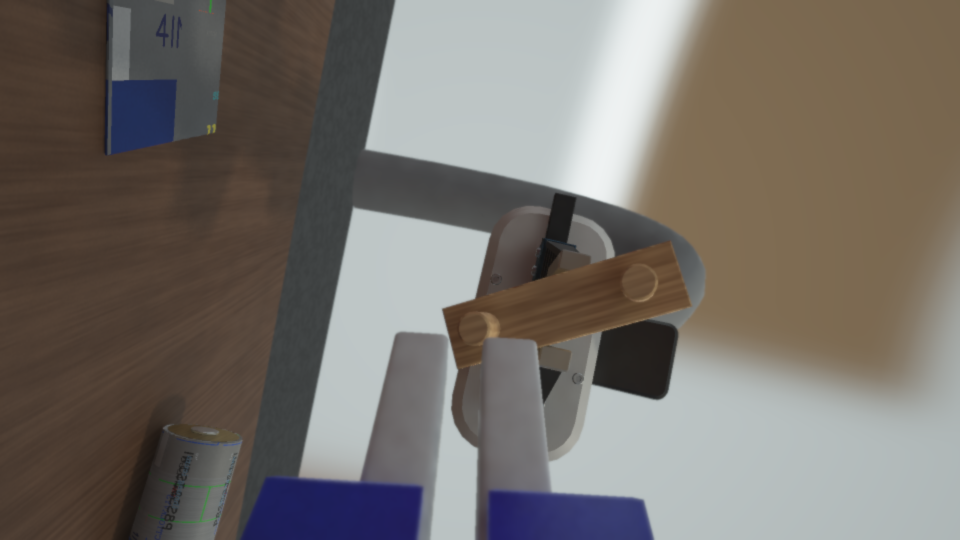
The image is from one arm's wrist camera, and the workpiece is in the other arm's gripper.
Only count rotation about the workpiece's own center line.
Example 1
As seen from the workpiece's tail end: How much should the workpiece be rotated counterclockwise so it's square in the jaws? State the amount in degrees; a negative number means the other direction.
27
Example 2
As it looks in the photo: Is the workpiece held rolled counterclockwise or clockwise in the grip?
Counterclockwise
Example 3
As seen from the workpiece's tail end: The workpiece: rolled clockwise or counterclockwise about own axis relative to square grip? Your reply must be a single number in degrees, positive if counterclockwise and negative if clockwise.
-27
